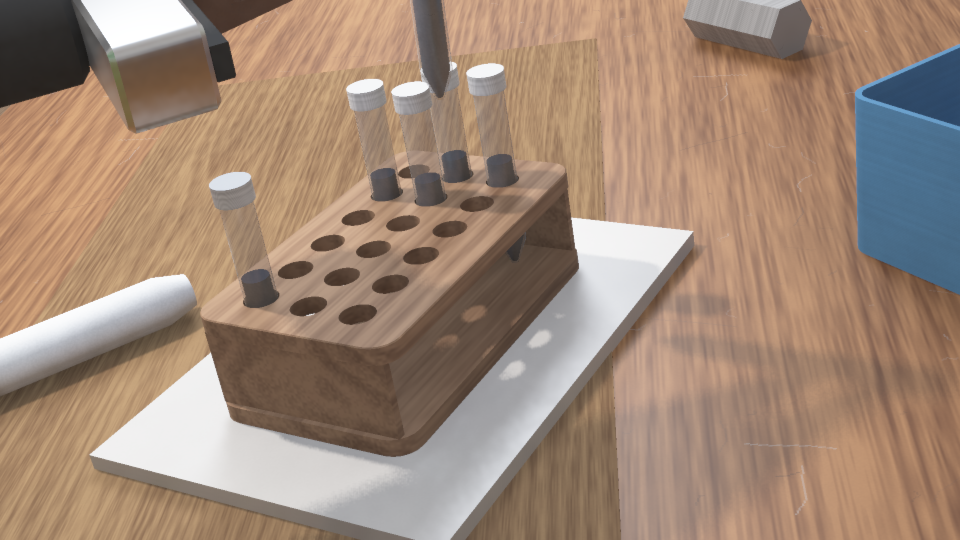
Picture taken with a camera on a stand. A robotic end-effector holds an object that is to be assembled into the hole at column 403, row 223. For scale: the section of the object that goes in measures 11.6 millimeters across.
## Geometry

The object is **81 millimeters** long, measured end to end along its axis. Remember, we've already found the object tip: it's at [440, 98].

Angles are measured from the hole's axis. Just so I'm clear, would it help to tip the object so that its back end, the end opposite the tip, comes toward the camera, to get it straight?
No
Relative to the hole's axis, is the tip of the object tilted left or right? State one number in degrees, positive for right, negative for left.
-1.9
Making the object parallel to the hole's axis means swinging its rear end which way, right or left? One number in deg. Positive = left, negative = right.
1.9
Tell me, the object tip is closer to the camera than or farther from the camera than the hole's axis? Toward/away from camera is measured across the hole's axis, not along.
Farther
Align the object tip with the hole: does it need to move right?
No
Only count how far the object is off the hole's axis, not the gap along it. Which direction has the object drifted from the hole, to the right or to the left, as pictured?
It has drifted to the right.
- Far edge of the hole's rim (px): [402, 215]
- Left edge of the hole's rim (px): [386, 226]
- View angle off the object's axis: 63.5°
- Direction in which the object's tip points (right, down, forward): [0.11, 0.82, 0.56]
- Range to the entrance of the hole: 49.7 cm
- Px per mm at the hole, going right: 2.7
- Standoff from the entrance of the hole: 43.6 mm
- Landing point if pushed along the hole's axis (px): [459, 206]
